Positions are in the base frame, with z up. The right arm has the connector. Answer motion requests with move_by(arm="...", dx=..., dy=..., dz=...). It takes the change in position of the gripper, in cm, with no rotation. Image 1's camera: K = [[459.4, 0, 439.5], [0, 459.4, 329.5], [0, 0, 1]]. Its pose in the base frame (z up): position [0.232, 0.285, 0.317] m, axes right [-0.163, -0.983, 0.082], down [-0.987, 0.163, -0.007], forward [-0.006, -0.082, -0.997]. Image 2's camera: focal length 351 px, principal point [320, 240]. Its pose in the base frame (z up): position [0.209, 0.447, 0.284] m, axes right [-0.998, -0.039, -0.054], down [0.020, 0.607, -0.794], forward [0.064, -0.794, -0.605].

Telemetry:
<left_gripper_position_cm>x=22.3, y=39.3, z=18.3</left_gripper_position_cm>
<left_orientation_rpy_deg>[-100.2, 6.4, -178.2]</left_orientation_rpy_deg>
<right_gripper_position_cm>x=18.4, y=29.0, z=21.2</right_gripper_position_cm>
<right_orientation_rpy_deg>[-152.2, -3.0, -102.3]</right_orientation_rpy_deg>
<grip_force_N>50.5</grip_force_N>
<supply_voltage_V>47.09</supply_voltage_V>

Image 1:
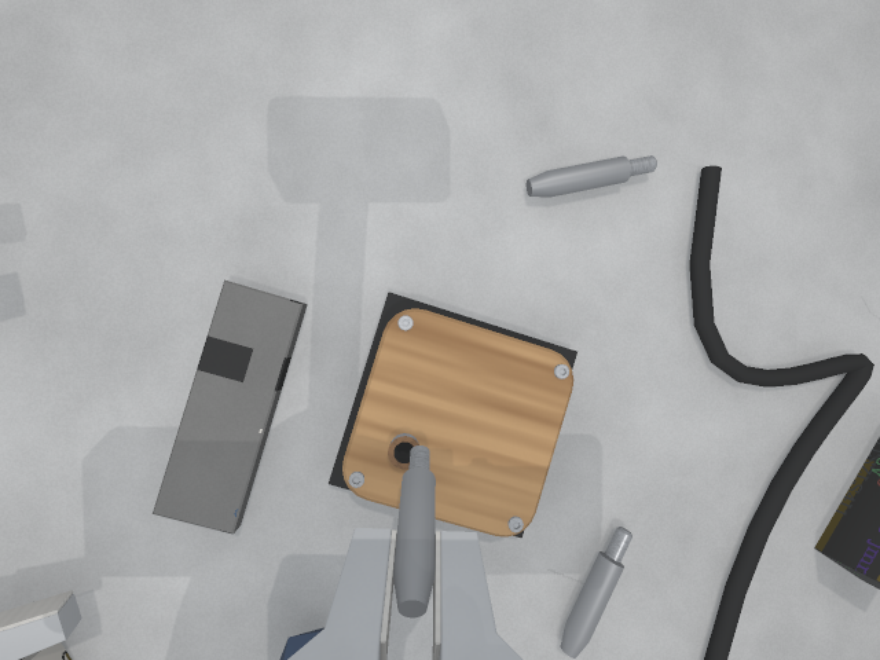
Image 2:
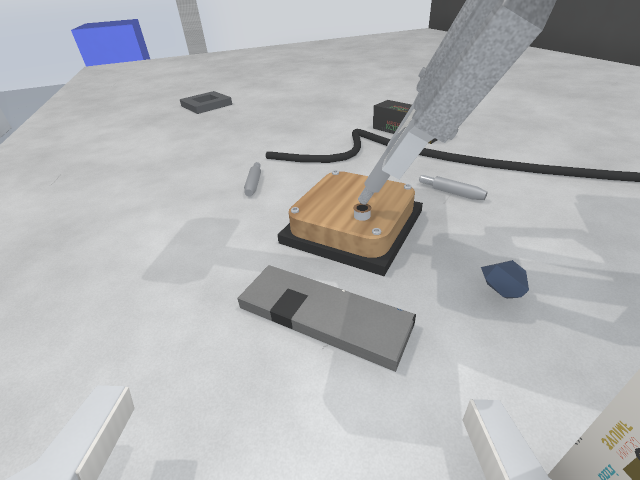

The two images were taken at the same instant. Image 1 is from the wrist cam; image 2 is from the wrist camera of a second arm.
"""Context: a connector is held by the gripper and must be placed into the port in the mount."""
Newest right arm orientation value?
[-152.2, -3.0, -102.3]
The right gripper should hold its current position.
move_by(arm="right", dx=0.0, dy=0.0, dz=0.0)
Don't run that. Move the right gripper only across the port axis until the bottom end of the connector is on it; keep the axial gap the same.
move_by(arm="right", dx=0.0, dy=0.4, dz=0.0)
